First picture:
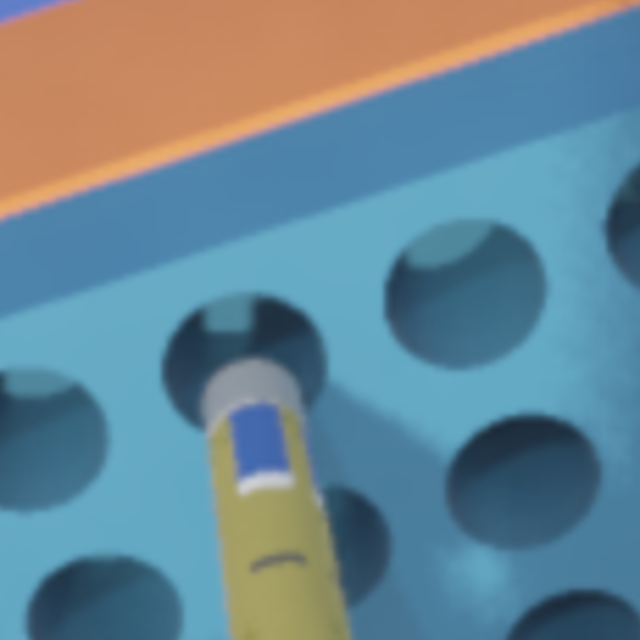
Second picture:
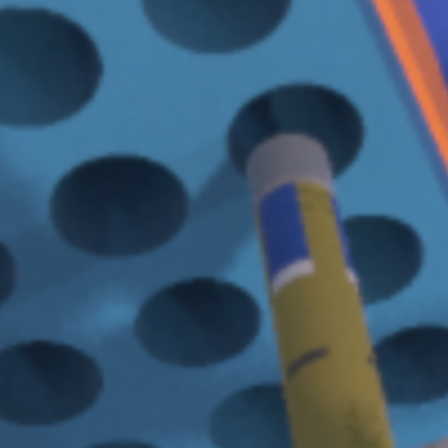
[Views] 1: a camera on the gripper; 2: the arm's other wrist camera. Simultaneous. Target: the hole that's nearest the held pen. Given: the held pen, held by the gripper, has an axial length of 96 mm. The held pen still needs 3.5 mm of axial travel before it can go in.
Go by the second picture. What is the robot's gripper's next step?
It's lined up and straight, so slide it straight in.
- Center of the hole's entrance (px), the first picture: [245, 368]
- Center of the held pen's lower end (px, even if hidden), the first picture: [251, 399]
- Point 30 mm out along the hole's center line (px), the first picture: [271, 530]
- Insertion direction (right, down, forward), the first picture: [-0.12, -0.42, 0.90]
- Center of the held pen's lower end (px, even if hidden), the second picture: [286, 160]
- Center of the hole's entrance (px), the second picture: [296, 138]
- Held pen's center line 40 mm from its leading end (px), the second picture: [337, 412]
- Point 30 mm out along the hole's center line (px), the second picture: [331, 313]
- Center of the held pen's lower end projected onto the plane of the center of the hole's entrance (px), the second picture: [282, 142]
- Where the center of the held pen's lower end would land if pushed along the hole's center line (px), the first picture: [248, 382]
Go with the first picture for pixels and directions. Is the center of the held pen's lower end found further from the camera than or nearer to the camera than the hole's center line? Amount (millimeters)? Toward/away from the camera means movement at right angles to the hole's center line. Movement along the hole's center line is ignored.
Further, 1.6 mm
